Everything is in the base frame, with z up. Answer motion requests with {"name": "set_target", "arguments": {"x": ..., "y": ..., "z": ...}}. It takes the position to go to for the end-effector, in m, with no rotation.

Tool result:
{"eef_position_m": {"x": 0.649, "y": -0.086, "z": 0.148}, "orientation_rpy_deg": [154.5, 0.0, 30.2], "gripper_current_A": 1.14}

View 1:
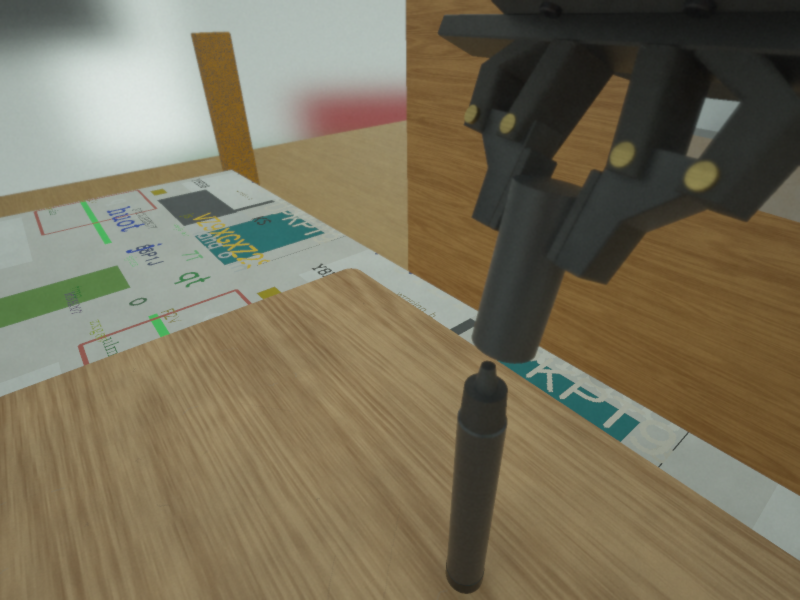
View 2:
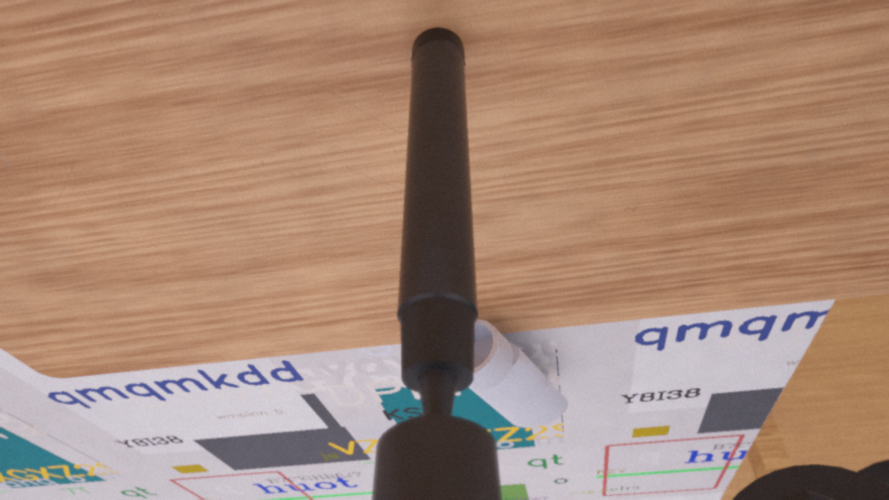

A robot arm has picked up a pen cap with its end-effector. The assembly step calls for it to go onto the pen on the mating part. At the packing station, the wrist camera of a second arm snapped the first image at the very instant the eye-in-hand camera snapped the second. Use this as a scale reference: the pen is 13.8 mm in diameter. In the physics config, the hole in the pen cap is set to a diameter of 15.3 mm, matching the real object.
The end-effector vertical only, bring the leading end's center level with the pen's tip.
{"name": "set_target", "arguments": {"x": 0.649, "y": -0.086, "z": 0.142}}
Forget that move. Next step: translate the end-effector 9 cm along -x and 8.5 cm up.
{"name": "set_target", "arguments": {"x": 0.559, "y": -0.086, "z": 0.233}}
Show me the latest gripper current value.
1.14 A
